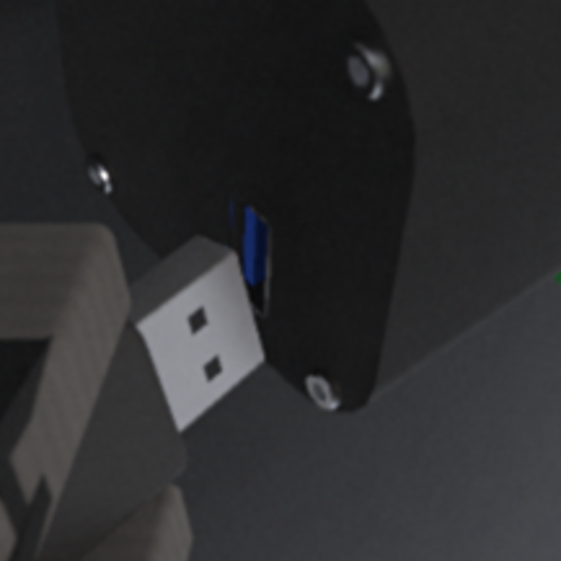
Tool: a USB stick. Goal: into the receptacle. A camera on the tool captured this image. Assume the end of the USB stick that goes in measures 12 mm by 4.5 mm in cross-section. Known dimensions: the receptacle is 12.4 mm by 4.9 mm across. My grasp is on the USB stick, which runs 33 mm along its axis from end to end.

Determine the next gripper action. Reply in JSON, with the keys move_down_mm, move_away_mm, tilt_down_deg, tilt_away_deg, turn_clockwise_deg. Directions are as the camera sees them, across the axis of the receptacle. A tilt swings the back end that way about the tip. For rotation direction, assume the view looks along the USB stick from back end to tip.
{"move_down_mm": -2.4, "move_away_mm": 6.5, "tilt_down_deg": -7, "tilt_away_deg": 4, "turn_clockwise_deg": 18}
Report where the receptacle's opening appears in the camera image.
[249, 256]
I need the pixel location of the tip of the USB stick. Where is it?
[233, 297]
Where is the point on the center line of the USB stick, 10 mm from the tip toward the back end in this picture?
[148, 365]
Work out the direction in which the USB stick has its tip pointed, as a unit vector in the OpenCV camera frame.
[0.57, -0.63, 0.53]
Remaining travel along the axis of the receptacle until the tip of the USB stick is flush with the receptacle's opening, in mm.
6 mm
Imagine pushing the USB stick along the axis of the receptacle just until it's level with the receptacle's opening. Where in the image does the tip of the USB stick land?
[291, 264]
